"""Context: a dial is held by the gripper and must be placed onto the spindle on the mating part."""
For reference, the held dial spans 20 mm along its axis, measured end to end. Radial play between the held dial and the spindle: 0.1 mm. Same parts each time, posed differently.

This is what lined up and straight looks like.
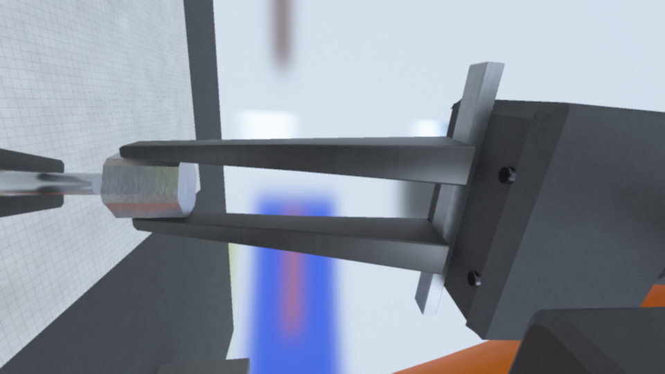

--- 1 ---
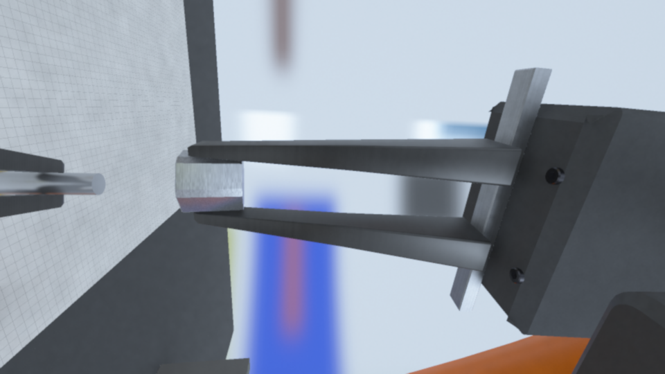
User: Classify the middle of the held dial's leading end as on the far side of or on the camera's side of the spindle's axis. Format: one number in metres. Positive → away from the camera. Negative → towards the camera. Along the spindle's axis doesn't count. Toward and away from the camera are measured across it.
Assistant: 0.003
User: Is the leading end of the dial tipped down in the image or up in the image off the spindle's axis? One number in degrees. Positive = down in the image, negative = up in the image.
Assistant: 1

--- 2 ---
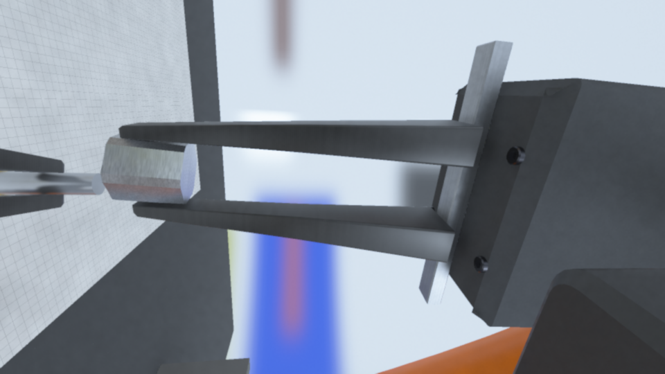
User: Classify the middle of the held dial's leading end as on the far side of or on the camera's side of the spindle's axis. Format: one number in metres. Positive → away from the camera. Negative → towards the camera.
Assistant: -0.002
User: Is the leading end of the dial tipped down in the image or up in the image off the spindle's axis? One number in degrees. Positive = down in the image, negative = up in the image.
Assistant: -5

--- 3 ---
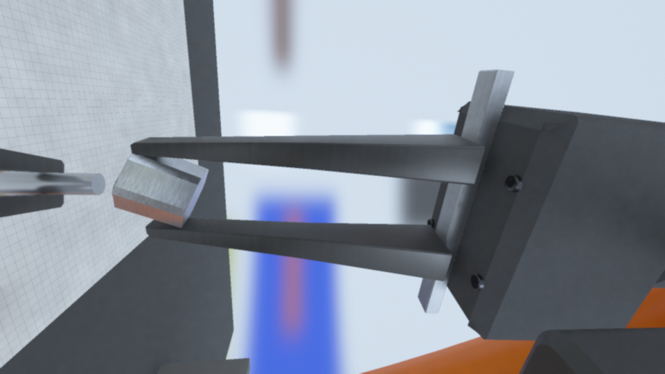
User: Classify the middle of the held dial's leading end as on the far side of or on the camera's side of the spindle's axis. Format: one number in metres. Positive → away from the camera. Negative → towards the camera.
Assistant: 0.000
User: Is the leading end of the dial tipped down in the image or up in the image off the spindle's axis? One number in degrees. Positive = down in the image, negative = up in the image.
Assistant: -22
